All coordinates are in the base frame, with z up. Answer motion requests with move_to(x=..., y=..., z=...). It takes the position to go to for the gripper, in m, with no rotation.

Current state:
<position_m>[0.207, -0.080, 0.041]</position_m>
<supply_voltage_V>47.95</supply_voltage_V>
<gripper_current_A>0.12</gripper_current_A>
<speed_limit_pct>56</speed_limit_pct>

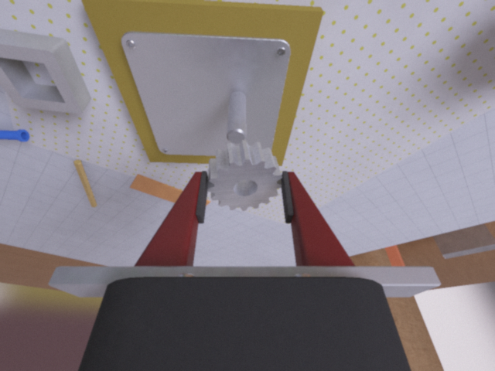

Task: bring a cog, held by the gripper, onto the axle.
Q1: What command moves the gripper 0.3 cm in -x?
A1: move_to(x=0.204, y=-0.080, z=0.041)
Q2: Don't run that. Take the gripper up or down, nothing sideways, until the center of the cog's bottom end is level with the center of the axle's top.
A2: move_to(x=0.207, y=-0.080, z=0.018)
